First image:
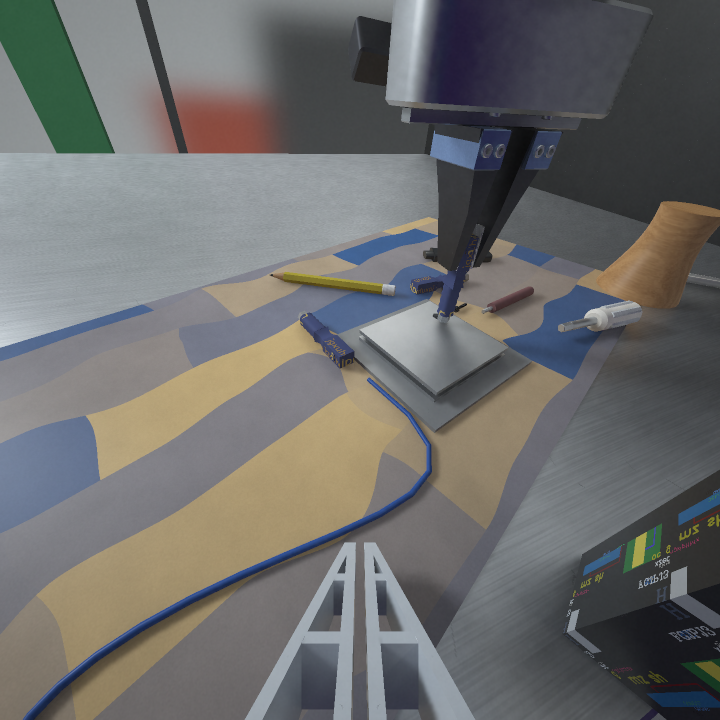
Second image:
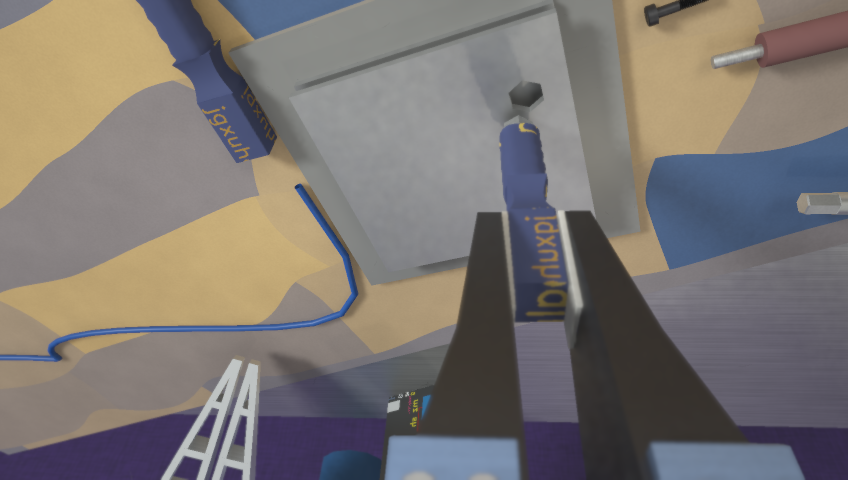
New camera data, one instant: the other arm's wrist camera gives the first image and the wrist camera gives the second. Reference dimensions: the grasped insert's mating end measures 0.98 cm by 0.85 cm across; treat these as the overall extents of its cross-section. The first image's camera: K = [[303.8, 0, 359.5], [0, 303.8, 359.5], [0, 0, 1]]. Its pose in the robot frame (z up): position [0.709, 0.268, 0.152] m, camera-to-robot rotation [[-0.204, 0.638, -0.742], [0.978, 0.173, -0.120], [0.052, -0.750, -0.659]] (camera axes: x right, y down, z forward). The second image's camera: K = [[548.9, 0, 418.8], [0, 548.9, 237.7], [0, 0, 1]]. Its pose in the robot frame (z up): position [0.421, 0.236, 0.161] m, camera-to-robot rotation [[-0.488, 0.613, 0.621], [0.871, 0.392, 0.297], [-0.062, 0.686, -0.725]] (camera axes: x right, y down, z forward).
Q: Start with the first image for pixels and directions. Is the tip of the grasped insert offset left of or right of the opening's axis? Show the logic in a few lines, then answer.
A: Leading end at [443, 319], opening at [438, 316]
Gap along the axis ≈ 2.6 mm
Pushed straight in, it lands at [442, 322]
Its miss has a component of 5.4 px right
Scale that way ≈ 1.22 px/mm
Offset = 5.4 / 1.22 = 4.4 mm
Answer: right

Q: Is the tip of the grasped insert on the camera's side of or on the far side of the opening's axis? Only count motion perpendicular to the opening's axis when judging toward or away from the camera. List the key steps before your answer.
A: The first image: leading end at [443, 319], opening at [438, 316]
The second image: leading end at [517, 128], opening at [526, 96]
Let g be the gap along the axis, d the offset away from the first image's camera, and s the offset to the right in the first image
s ≈ 4.4 mm
In the first image it looks -2.1 mm out along the axis: 0.86 g + 0.52 d = -2.1
In the second image it looks 8.8 mm out along the axis: 0.49 g - 0.53 d + 0.69 s = 8.8
Solving: g = 2.7 mm, d = -8.4 mm
Answer: camera's side

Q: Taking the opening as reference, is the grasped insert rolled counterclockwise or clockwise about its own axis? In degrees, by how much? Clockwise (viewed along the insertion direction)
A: clockwise, 14°

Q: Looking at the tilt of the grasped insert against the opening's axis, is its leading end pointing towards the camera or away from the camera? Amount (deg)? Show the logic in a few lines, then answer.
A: If it were straight, the grasped insert would be seen about 58° from end-on
It's seen about 58° from end-on
Its rear end leans 58 - 58 = 0°
Answer: 0°
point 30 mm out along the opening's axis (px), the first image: [447, 283]
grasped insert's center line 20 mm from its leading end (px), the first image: [449, 298]
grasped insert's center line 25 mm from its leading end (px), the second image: [524, 178]
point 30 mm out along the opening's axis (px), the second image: [535, 155]
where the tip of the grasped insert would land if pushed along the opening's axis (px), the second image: [517, 124]
